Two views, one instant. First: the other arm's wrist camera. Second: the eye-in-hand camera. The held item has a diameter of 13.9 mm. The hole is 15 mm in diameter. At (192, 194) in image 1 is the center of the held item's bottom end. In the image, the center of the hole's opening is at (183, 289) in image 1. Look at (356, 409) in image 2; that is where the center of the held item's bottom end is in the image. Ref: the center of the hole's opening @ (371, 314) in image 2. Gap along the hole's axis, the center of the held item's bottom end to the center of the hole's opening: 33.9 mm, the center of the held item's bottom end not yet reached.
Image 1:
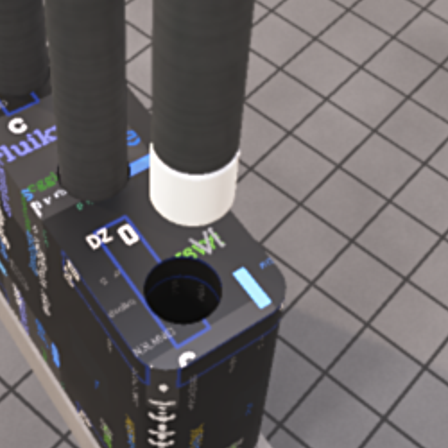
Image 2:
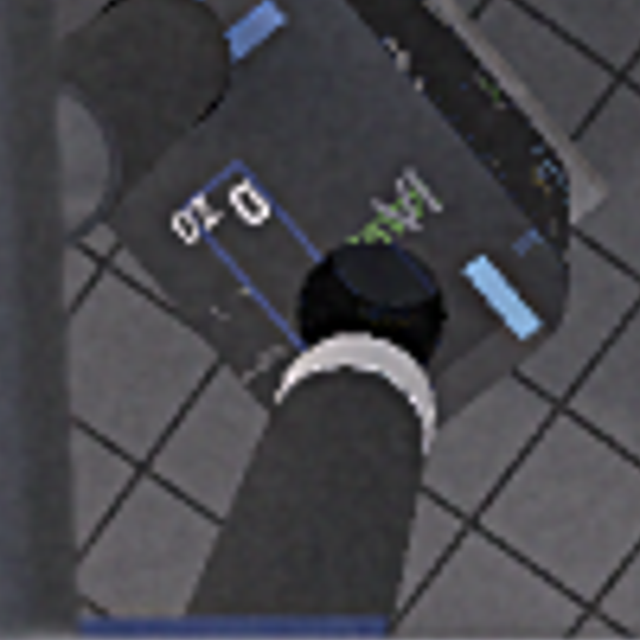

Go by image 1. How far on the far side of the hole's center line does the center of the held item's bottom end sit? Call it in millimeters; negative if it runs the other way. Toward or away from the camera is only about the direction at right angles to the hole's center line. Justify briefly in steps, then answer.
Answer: Leading end at (192, 194), hole at (183, 289)
Gap along the axis ≈ 33.9 mm
Pushed straight in, it lands at (186, 300)
Its miss has a component of 10.7 px closer to the camera
Scale that way ≈ 4.67 px/mm
Offset = 10.7 / 4.67 = 2.3 mm
=> -2.3
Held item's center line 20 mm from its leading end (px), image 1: (196, 116)
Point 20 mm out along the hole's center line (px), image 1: (186, 229)
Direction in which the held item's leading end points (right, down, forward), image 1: [-0.08, 0.67, 0.74]
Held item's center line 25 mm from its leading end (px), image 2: (335, 475)
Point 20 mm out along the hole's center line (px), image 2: (357, 353)
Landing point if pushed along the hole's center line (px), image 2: (379, 336)
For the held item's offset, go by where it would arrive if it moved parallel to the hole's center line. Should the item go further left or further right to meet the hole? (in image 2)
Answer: left
